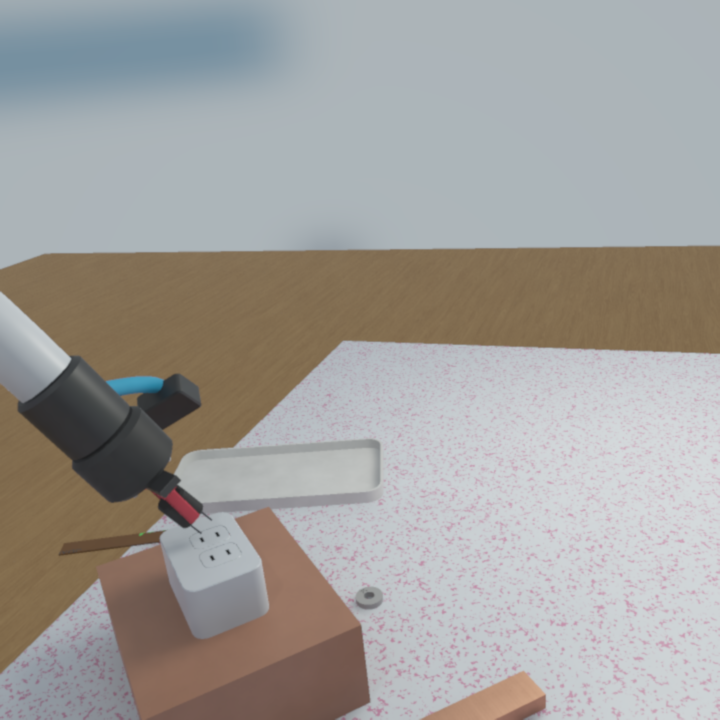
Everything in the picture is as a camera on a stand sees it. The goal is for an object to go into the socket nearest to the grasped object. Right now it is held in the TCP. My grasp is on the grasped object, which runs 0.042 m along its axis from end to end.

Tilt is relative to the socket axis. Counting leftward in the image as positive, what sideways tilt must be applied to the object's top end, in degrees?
-31.7°

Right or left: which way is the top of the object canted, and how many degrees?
Left, 31.7 degrees

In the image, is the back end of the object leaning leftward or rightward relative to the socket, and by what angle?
Leftward, 31.7°

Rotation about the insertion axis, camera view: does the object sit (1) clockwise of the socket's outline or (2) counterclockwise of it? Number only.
2

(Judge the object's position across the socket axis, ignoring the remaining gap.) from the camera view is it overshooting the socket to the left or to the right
to the left

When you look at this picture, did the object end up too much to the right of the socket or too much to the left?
left

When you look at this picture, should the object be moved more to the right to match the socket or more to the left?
right

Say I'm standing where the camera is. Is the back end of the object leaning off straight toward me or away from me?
Toward

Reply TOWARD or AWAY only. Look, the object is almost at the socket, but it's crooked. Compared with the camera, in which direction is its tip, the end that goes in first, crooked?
AWAY
